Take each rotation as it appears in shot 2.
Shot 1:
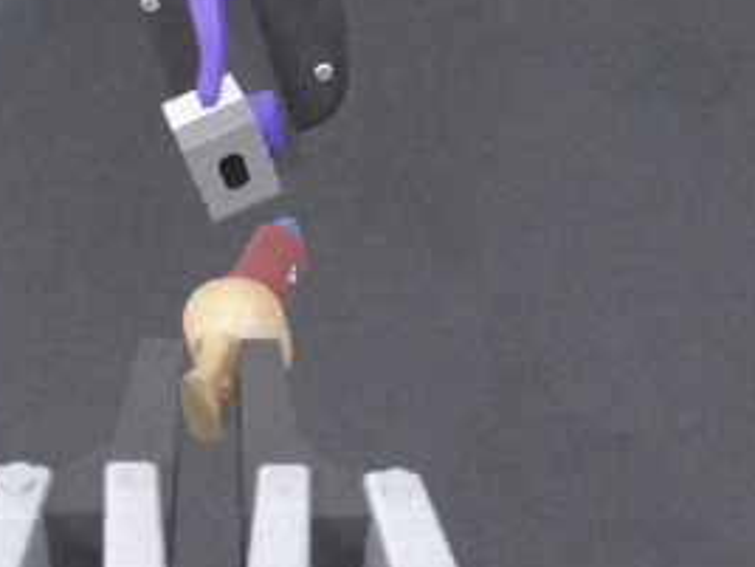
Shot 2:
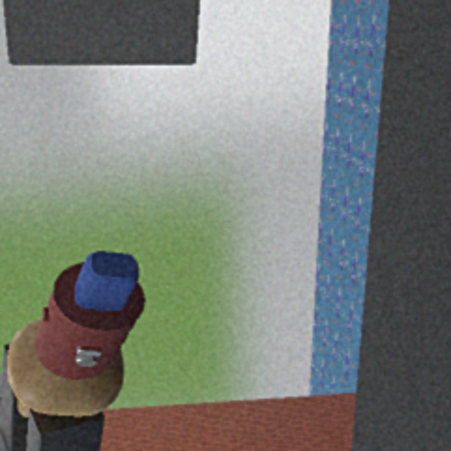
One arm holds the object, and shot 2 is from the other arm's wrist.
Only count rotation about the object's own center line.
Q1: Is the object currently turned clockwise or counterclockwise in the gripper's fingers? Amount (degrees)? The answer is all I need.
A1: clockwise, 17.0°
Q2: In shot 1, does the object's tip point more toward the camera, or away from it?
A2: away
